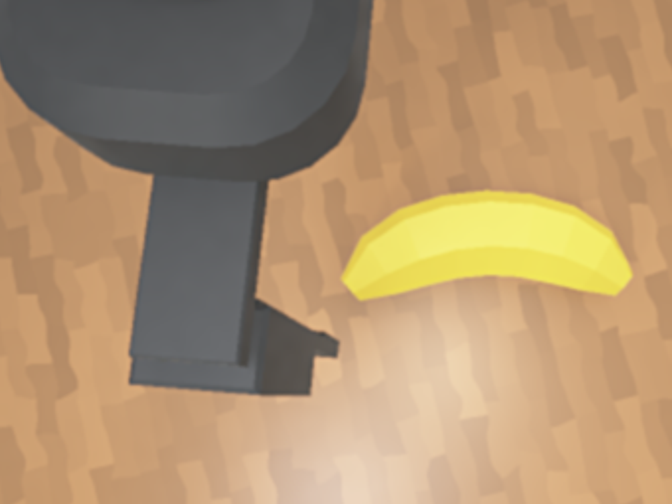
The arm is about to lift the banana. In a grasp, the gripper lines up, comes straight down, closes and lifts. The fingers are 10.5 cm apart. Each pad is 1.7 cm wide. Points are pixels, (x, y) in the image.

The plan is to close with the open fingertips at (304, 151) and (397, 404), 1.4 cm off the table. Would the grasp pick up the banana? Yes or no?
No
